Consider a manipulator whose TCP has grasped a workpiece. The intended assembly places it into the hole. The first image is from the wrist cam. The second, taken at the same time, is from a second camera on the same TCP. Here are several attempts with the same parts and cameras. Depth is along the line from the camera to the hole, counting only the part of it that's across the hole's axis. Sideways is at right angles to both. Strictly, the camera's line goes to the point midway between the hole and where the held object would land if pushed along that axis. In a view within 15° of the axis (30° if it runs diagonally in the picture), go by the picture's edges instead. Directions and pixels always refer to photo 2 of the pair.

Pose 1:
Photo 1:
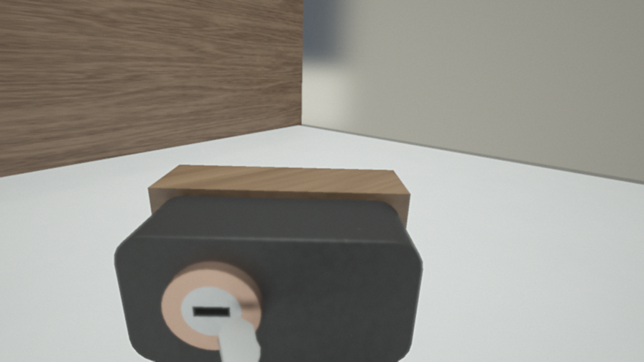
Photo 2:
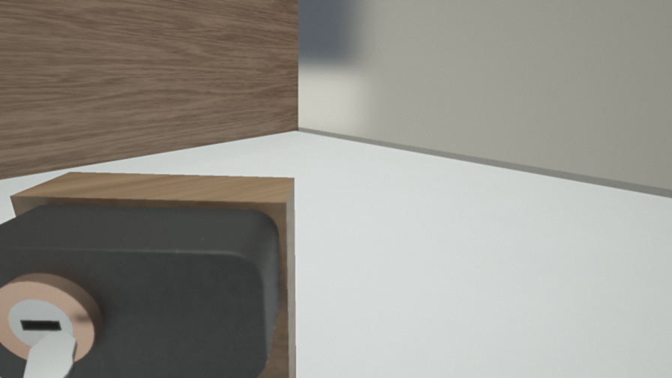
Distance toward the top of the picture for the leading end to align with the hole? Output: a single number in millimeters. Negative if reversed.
3.8
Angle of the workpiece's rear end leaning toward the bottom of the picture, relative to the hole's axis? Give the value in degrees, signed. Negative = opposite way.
29.4
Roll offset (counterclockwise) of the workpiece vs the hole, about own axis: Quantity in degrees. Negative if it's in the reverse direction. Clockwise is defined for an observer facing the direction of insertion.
-7.1
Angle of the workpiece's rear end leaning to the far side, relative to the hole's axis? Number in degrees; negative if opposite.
-7.3
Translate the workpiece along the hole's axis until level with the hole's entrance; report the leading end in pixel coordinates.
[66, 325]
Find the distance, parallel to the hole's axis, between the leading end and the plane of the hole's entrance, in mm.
2.8 mm

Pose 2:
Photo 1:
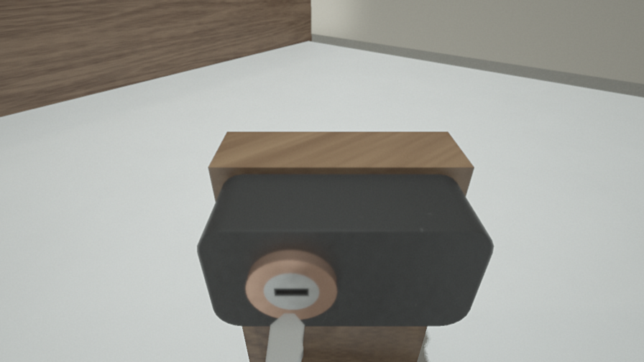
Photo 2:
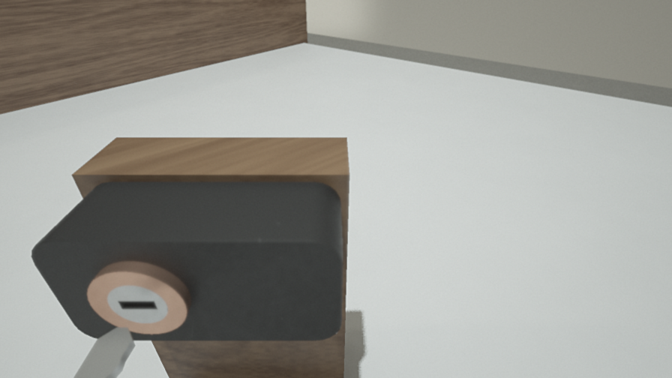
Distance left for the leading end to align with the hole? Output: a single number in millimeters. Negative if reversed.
0.0
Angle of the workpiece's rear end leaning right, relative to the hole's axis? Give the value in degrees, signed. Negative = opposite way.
0.0
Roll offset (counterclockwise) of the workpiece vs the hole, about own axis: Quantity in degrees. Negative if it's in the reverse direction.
0.0
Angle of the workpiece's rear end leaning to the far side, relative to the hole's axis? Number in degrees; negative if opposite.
0.0
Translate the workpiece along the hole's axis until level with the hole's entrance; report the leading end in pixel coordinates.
[138, 305]
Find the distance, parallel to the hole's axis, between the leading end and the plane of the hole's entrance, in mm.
6.9 mm

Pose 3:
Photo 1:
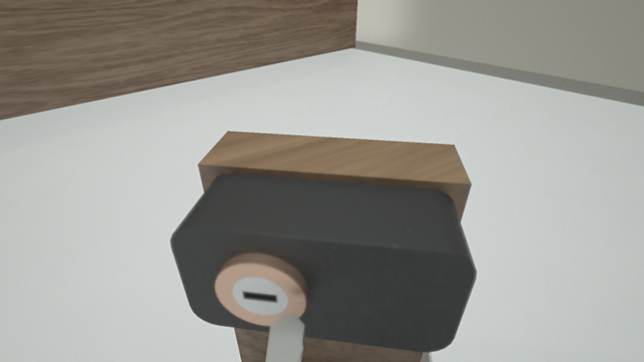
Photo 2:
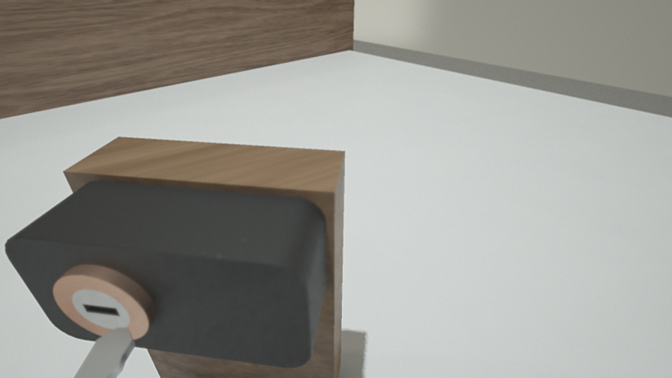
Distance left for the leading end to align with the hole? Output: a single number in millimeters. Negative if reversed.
6.8
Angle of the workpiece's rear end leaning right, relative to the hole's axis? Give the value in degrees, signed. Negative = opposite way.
6.8
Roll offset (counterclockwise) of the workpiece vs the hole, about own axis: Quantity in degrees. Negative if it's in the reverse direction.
0.0
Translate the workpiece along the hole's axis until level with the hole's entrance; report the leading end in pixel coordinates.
[134, 316]
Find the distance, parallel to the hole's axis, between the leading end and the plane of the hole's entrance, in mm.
3.9 mm

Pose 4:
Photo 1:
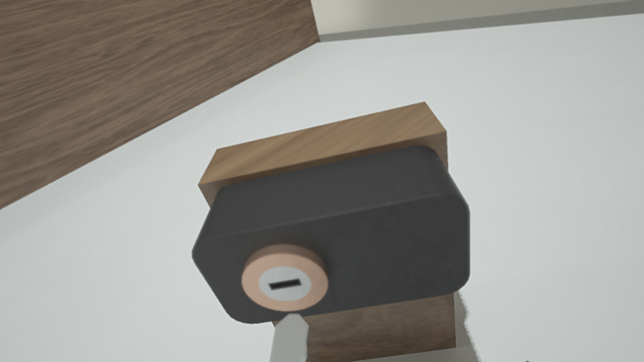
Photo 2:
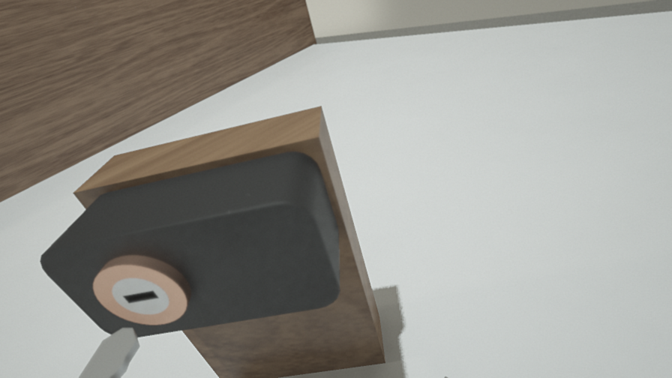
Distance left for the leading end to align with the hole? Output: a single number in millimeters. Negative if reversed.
1.5
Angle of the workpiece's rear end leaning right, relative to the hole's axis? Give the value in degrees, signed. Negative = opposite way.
-2.1
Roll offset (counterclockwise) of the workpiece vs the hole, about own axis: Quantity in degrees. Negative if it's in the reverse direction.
-10.4
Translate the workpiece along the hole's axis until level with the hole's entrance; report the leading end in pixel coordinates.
[151, 290]
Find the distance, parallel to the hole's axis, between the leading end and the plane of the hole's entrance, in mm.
11.6 mm

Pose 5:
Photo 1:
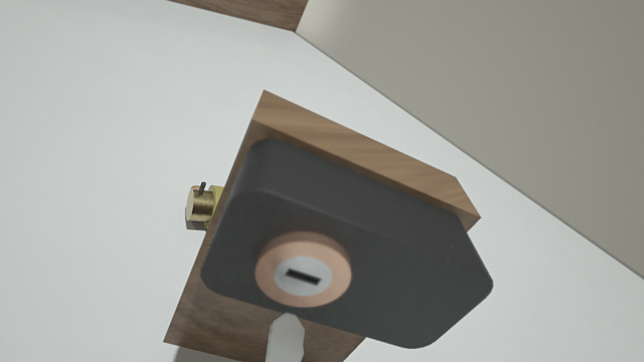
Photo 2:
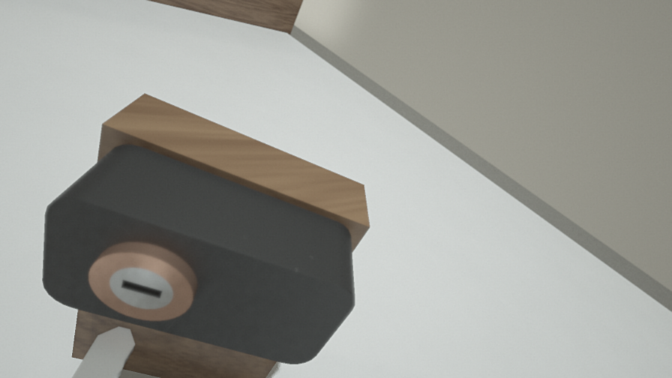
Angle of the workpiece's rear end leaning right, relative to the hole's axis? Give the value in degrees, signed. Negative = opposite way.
0.0
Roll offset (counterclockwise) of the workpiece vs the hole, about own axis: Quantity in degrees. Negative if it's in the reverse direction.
1.1
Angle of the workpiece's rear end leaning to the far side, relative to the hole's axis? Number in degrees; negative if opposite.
0.0
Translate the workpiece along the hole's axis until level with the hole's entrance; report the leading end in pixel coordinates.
[136, 307]
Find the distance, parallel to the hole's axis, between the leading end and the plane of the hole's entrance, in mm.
6.3 mm

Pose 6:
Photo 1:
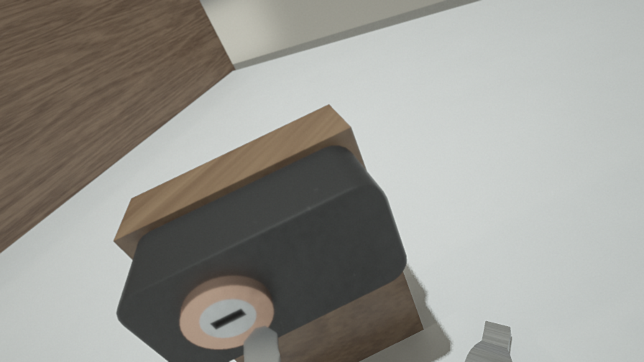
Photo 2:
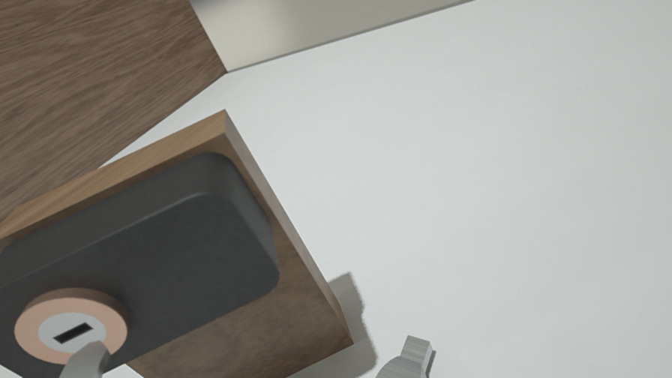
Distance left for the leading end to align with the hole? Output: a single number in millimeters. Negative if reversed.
5.4
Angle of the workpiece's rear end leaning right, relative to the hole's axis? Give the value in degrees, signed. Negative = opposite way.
-3.0
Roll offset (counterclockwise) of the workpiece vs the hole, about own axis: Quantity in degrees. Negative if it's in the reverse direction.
-16.7
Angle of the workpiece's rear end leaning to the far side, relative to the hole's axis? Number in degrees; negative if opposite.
-2.4
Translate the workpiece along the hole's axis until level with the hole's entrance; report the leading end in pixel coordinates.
[105, 320]
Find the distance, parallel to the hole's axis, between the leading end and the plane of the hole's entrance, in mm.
7.0 mm
